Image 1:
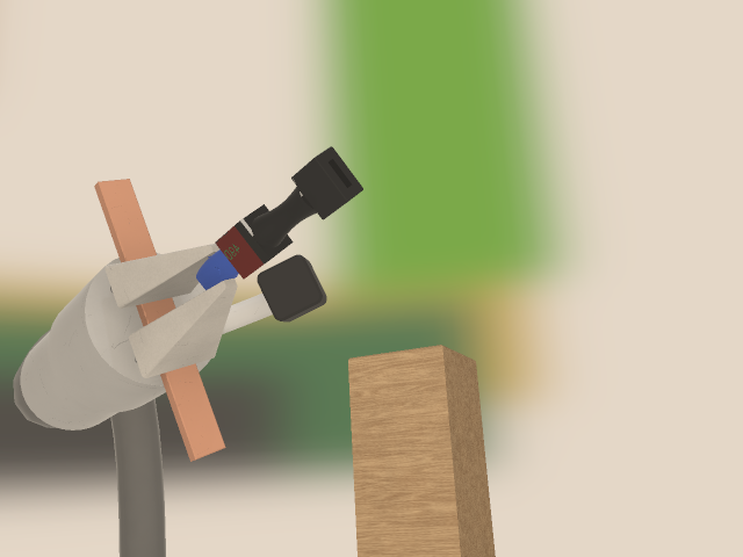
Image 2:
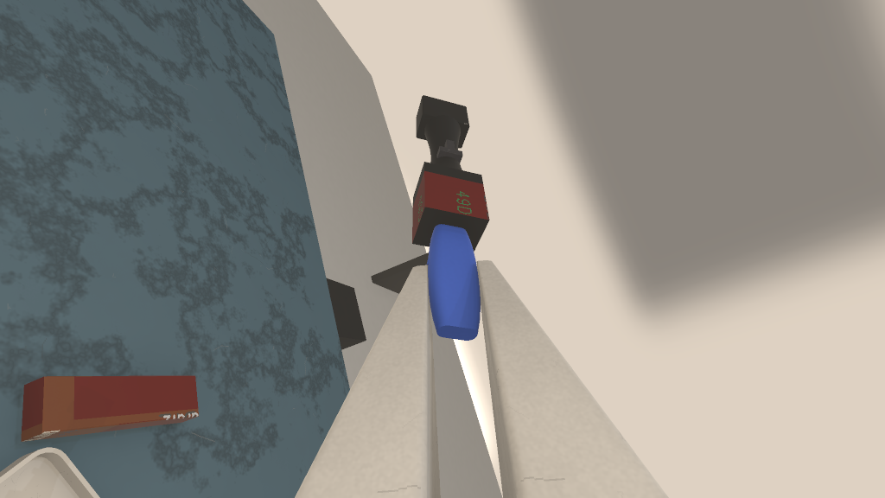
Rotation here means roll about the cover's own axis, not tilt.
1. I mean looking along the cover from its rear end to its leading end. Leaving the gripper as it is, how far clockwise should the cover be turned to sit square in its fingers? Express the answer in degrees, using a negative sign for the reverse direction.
-21
